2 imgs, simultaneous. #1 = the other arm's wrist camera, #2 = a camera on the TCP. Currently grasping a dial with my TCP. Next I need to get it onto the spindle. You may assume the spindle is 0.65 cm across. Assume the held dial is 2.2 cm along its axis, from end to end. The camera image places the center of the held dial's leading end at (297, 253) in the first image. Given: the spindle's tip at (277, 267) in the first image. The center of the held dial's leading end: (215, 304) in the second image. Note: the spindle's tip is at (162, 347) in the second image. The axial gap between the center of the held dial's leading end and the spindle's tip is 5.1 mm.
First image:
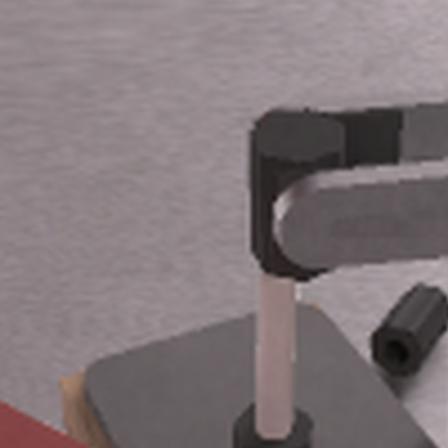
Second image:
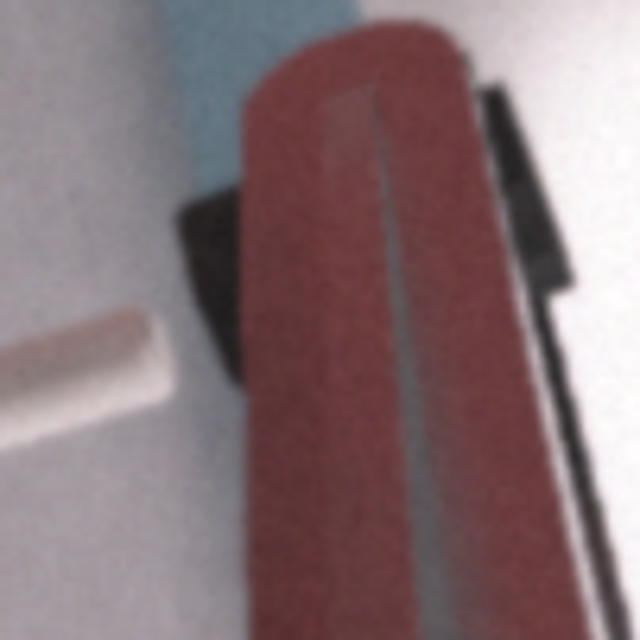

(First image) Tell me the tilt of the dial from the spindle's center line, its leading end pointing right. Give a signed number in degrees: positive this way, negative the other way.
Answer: 2
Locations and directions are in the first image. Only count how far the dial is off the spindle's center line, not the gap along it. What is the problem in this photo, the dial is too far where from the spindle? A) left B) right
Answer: B
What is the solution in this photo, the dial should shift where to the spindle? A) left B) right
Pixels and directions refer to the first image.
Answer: A
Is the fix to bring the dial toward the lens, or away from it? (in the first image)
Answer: Away from the lens, 3.1 mm.
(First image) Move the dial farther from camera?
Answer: Yes
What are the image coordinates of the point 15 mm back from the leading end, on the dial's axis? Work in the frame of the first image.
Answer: (297, 175)
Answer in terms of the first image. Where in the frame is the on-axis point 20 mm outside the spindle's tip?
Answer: (280, 161)
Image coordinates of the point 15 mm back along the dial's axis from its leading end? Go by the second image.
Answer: (432, 221)
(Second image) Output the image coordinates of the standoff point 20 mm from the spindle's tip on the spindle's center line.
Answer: (448, 259)
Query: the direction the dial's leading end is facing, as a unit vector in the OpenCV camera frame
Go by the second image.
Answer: [-0.91, 0.35, 0.21]
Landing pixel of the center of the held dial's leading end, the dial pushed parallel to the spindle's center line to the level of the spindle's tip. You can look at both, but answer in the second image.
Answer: (142, 327)
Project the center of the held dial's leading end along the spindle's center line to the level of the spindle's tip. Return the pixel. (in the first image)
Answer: (296, 279)
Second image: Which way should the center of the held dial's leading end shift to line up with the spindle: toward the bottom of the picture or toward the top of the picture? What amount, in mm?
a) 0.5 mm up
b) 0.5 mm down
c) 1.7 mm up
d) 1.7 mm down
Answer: d
